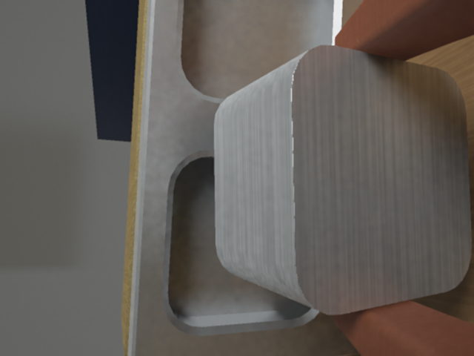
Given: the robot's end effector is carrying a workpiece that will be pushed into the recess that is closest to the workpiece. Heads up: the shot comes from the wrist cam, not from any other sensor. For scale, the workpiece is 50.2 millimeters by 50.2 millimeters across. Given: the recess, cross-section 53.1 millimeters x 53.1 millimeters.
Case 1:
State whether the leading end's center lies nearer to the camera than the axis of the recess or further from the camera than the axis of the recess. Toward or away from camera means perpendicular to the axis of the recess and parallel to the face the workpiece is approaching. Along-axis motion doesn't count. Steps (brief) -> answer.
Leading end at (294, 184), recess at (254, 242)
Gap along the axis ≈ 14.7 mm
Pushed straight in, it lands at (273, 183)
Its miss has a component of 6.6 px further from the camera
Scale that way ≈ 2.83 px/mm
Offset = 6.6 / 2.83 = 2.3 mm
=> further
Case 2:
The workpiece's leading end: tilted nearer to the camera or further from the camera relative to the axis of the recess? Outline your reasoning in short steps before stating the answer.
Leading end at (294, 184)
30 mm back along its center line: (373, 179)
If it were straight, that would be at (359, 185)
The difference has a component of 13.6 px further from the camera
At about 3.86 px/mm, that's 13.6 / 3.86 = 3.5 mm
Its rear end leans asin(3.5 / 30) = 7° that way, so its leading end points nearer to the camera
=> nearer
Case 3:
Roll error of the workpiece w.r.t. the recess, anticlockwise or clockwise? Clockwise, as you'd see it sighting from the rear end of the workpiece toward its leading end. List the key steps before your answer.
Across its leading end, its midline runs from (292, 98) to (296, 271)
Matched to the recess, that would run from (296, 99) to (292, 271)
So it's rolled about 3° anticlockwise
=> anticlockwise
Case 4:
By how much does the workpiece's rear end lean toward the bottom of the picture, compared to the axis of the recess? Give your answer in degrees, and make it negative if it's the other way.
-4
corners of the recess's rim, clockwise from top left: (176, 153), (329, 165), (322, 319), (166, 332)
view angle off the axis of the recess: 23 degrees
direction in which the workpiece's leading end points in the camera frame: [-0.46, 0.04, 0.89]
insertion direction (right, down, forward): [-0.34, 0.00, 0.94]
